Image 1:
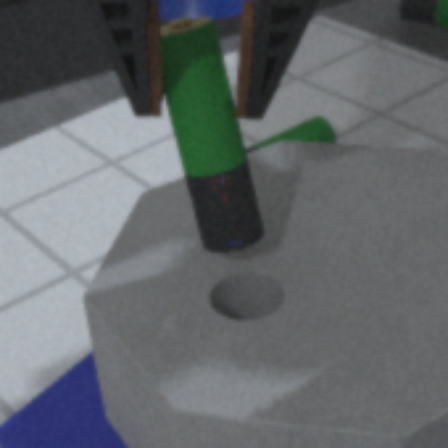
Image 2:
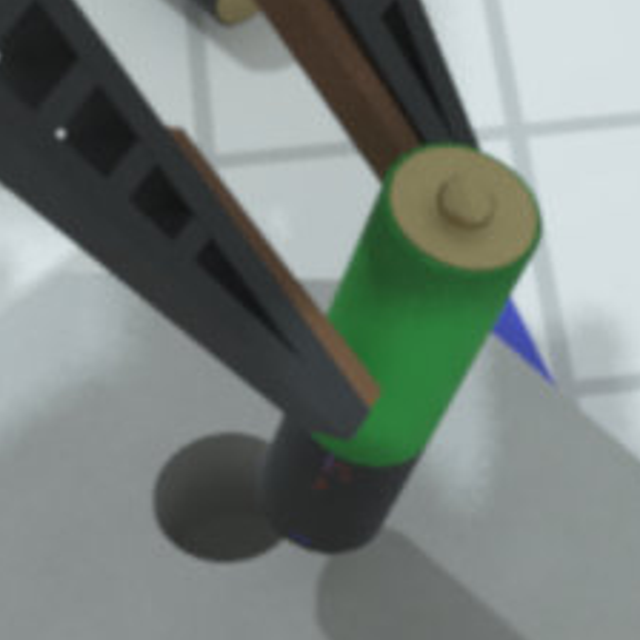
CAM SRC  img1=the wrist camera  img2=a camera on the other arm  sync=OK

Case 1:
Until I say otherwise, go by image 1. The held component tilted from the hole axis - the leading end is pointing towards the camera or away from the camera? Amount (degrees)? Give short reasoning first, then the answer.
If it were straight, the held component would be seen about 54° from end-on
It's seen about 68° from end-on
Its top leans 68 - 54 = 14° away from the camera, so its leading end points towards the camera
Answer: 14 degrees towards
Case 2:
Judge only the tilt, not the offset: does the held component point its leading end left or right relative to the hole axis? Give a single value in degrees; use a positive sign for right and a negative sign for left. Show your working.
Leading end at x=233, y=240
50 mm back along its center line: x=181, y=25
If it were straight, that would be at x=217, y=36
The difference has a component of 36.8 px left
At about 4.86 px/mm, that's 36.8 / 4.86 = 7.6 mm
Its top leans asin(7.6 / 50) = 9° that way, so its leading end points right
Answer: 9
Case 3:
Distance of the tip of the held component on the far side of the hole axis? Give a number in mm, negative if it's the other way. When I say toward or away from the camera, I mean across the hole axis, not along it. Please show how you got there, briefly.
Image 1: leading end at x=233, y=240, hole at x=246, y=296
Image 2: leading end at x=321, y=496, hole at x=227, y=496
Let g be the gap along the axis, d the offset away from image 1's camera, and s the offset to the right in image 1
s ≈ -2.0 mm
In image 1 it looks 12.8 mm out along the axis: 0.78 g + 0.63 d = 12.8
In image 2 it looks -1.4 mm out along the axis: 0.5 g - 0.56 d - 0.65 s = -1.4
Solving: g = 7.3 mm, d = 11.3 mm
Answer: 11.3
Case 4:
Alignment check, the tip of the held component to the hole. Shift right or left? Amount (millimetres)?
2.0 mm right
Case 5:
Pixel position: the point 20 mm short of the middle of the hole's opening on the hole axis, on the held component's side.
x=241, y=221
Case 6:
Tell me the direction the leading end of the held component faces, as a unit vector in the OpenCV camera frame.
[0.23, 0.95, 0.22]
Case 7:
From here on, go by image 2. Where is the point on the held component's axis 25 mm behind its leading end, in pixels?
x=385, y=367
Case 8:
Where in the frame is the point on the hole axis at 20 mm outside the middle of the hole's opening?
x=213, y=398
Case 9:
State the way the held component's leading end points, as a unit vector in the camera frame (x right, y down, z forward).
[-0.22, 0.50, 0.84]
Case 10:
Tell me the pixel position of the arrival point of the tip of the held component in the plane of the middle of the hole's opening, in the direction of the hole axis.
x=323, y=530
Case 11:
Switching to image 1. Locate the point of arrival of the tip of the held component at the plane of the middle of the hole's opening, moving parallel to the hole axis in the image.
x=235, y=266
